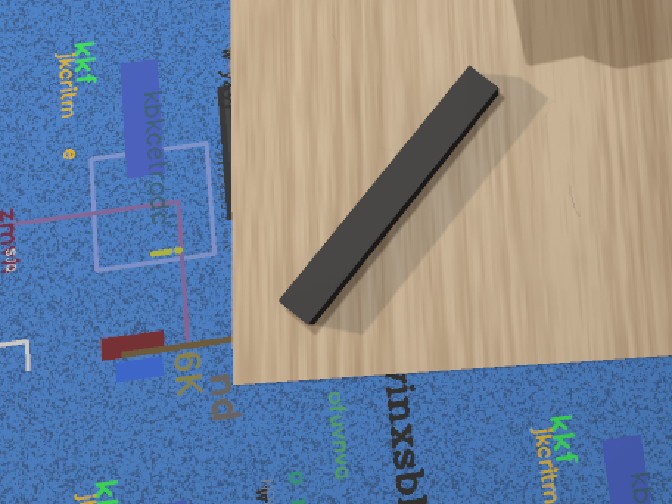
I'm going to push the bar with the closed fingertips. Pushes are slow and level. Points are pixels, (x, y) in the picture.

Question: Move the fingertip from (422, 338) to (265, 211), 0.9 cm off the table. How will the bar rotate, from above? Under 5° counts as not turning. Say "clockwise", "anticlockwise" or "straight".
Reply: clockwise
